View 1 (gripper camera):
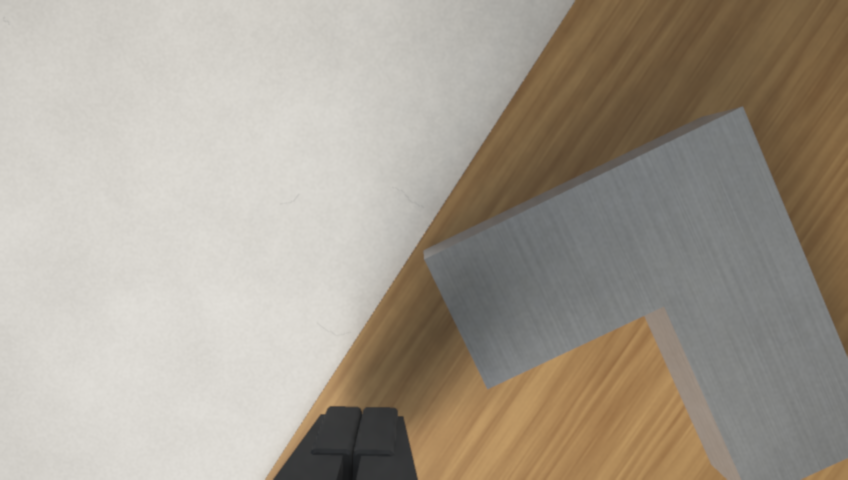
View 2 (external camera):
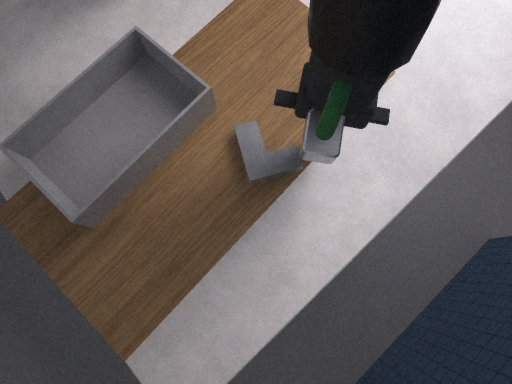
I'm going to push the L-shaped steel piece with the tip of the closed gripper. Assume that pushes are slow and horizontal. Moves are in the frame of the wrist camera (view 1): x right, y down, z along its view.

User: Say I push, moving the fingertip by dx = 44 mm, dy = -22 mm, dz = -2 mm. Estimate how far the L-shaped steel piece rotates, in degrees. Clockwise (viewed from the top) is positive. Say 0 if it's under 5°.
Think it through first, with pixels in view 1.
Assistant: The push goes from (362, 439) to (577, 334).
In view 1, it goes mostly right.
The center of mass is at (661, 294).
The push's line passes through the center of mass.
Pushing right, through the center of mass, slides it with almost no turn.
Answer: 0

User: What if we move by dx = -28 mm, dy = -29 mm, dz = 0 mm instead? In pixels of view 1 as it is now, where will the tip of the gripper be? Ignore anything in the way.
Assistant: (227, 299)

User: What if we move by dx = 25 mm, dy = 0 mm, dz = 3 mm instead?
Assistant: (483, 434)

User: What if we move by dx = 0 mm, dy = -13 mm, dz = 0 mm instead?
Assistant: (359, 377)
